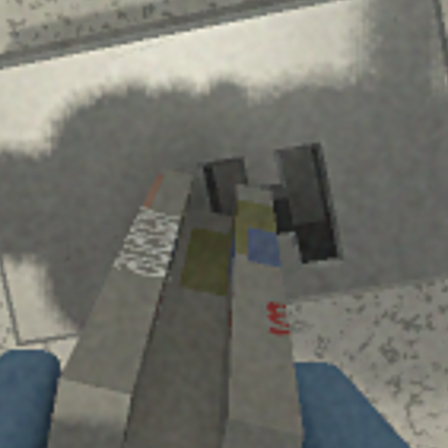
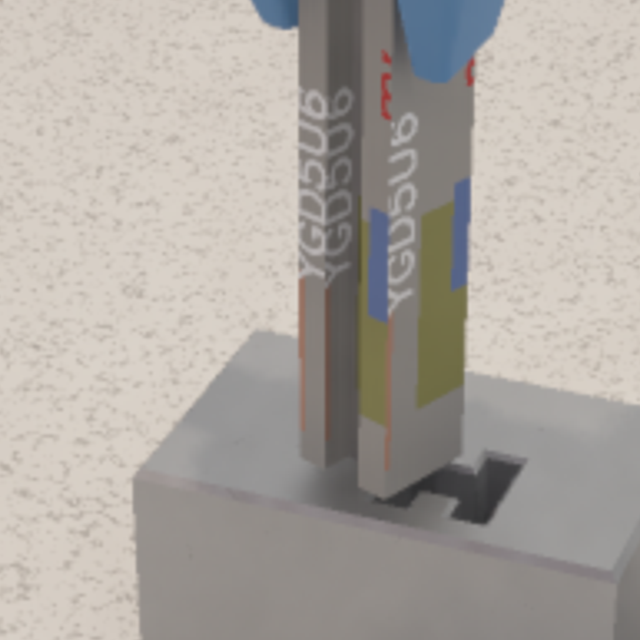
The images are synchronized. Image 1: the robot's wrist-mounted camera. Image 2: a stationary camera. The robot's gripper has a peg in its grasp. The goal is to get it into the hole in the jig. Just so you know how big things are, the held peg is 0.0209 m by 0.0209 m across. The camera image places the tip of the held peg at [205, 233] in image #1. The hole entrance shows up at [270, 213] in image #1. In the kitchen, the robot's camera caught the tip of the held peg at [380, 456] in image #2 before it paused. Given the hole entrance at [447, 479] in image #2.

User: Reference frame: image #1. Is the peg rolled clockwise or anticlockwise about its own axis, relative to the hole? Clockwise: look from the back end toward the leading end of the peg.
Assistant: clockwise

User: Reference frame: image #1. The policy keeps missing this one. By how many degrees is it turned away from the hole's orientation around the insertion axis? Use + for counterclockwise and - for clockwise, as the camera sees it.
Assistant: -21.9°

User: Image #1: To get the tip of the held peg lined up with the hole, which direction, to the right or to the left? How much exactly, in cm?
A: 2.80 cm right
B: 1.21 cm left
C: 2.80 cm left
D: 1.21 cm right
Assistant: D

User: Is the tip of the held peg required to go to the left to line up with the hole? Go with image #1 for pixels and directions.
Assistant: no

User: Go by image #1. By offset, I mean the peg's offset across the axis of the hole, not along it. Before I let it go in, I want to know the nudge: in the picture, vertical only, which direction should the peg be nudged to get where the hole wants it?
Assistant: Up

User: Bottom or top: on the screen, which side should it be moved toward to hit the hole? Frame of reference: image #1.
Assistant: top

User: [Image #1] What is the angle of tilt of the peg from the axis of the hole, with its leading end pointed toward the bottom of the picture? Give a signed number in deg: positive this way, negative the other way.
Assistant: 1.7

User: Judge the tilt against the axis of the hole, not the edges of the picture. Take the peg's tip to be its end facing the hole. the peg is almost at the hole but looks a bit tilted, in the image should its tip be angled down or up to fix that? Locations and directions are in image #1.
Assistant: its tip should be angled up.

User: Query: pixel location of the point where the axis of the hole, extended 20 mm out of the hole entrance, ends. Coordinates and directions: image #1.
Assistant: [274, 241]

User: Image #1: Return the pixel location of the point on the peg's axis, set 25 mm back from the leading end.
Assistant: [199, 267]

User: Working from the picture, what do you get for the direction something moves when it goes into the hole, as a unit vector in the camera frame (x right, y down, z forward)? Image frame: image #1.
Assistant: [0.16, -0.09, 0.98]

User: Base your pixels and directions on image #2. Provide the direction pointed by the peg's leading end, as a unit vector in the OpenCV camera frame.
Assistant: [-0.02, 0.85, 0.53]

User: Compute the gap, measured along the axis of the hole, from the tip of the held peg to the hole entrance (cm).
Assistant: 0.25

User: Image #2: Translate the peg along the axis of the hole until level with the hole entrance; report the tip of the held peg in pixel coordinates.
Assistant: [380, 467]

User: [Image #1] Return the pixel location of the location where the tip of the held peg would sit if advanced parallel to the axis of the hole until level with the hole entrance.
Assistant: [205, 229]
